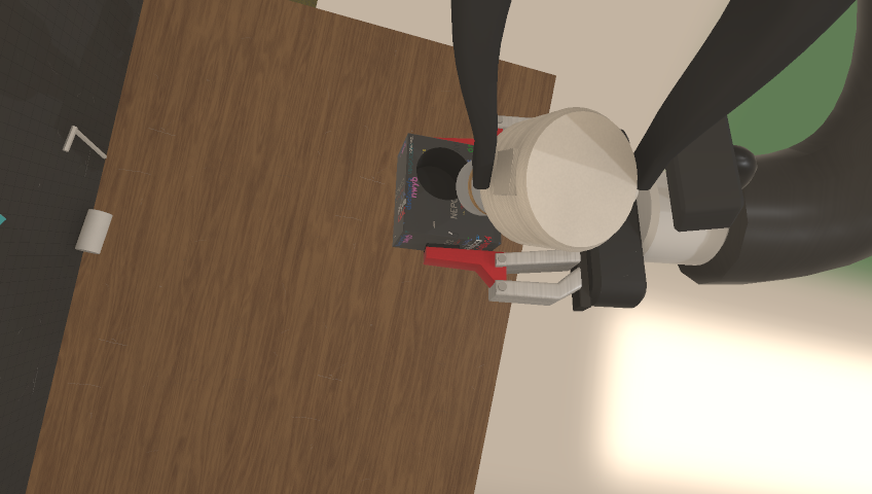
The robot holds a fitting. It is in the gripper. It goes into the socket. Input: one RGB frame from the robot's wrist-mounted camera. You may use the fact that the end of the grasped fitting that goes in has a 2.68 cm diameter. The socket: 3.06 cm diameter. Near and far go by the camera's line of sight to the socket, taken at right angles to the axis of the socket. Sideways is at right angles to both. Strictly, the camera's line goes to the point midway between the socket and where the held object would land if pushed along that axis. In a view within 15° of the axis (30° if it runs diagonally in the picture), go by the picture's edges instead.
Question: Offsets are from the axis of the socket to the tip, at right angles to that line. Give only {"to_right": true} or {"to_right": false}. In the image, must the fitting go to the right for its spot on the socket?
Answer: {"to_right": false}
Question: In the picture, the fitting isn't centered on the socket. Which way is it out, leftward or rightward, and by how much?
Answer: Rightward, 18.5 mm
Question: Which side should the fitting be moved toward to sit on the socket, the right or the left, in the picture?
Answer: left
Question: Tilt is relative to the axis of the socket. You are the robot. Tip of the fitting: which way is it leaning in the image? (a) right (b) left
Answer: b
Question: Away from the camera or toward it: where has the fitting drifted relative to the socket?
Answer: Toward it
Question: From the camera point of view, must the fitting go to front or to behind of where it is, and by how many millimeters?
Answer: To behind, 9.5 mm
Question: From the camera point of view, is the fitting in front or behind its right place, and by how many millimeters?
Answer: In front, 9.5 mm
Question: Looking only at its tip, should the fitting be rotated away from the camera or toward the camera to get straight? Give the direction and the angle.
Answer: Toward the camera, 16°
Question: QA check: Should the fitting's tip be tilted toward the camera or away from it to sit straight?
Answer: The tip should be tilted 16° toward the camera.
